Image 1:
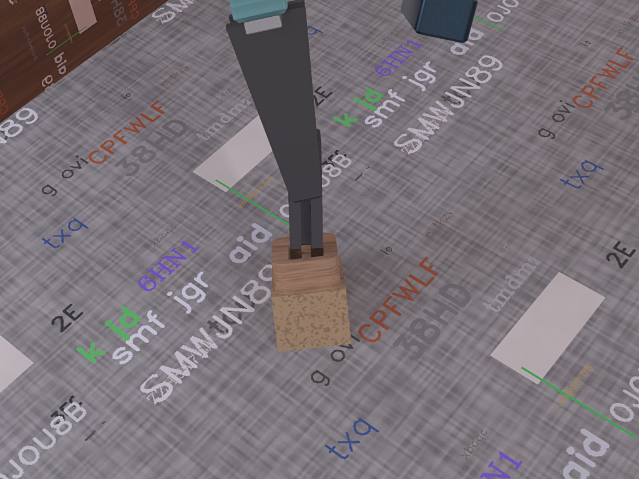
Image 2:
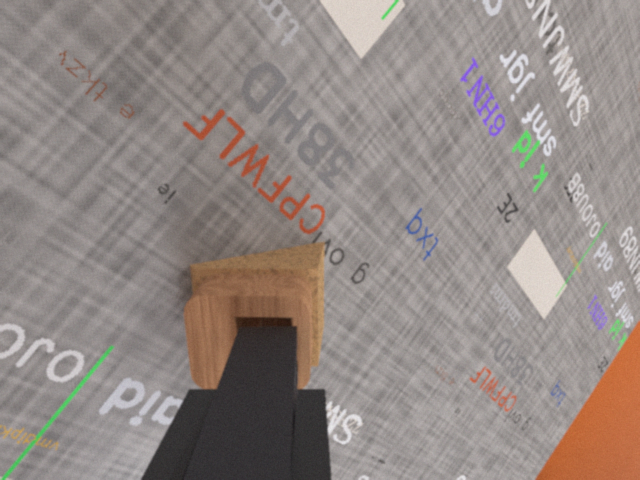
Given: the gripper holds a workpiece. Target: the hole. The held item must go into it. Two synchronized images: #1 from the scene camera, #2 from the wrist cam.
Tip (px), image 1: (306, 243)
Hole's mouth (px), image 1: (306, 251)
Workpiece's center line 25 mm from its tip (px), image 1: (305, 205)
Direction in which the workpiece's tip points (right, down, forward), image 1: [0.02, 0.91, 0.41]
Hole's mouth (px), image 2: (264, 343)
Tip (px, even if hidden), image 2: (269, 351)
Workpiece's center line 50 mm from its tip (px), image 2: (250, 459)
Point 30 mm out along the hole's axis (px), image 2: (248, 399)
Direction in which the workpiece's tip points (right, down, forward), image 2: [-0.04, -0.22, 0.97]
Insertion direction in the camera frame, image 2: [0.02, -0.30, 0.95]
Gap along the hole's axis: 5.9 mm
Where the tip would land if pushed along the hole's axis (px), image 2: (271, 341)
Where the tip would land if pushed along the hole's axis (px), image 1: (307, 252)
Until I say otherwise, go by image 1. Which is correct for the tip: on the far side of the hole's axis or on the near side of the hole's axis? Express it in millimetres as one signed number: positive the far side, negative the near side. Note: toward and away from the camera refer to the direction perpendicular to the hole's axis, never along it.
-2.7
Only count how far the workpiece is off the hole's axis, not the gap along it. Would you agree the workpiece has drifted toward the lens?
Yes
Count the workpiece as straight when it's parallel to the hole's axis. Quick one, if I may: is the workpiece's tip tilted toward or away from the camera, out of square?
Away
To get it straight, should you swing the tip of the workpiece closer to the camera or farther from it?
closer
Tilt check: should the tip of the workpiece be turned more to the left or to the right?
right
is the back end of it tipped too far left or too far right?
right
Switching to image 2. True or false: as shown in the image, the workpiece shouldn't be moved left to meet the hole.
False
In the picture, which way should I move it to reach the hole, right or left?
left
